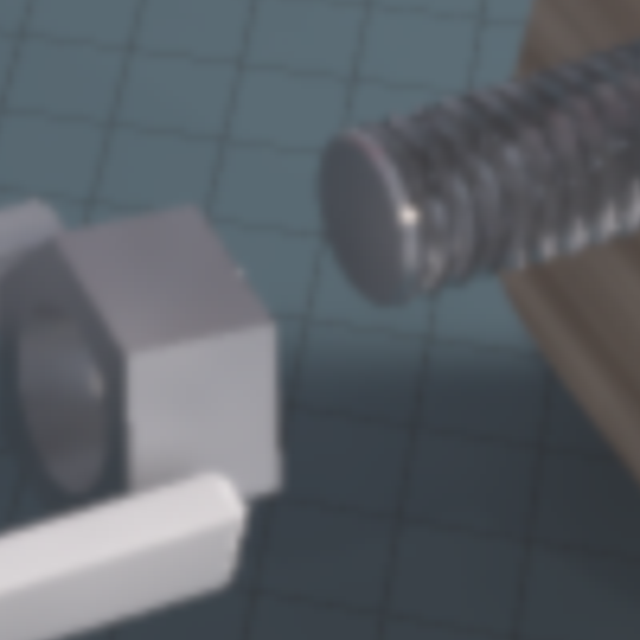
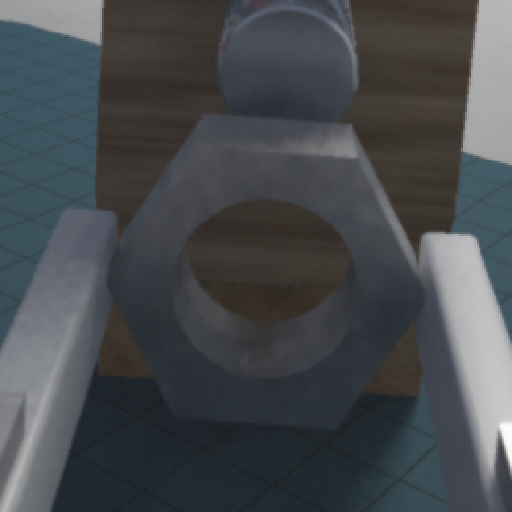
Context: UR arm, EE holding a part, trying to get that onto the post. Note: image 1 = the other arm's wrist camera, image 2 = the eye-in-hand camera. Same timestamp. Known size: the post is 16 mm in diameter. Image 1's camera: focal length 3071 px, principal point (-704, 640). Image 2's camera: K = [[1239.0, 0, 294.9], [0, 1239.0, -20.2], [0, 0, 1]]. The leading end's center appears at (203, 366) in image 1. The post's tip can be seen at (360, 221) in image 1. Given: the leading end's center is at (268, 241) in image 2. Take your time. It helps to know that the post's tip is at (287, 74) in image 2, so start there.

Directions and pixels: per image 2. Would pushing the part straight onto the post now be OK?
No. Swing the part's back end 6 degrees to the far side, pivoting on its leading end. Shift the part 1.3 mm right and 14.1 mm to the near side. Then slide it straight on.
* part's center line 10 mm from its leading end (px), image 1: (98, 389)
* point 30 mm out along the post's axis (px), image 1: (28, 322)
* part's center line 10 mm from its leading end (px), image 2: (266, 275)
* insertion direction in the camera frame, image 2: [0.00, -0.22, 0.98]
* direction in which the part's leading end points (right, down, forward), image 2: [0.00, -0.11, 0.99]
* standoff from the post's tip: 12.0 mm
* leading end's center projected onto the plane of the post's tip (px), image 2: (271, 195)
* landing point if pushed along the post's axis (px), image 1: (330, 327)
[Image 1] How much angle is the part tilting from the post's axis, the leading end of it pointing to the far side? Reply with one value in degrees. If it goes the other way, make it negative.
5
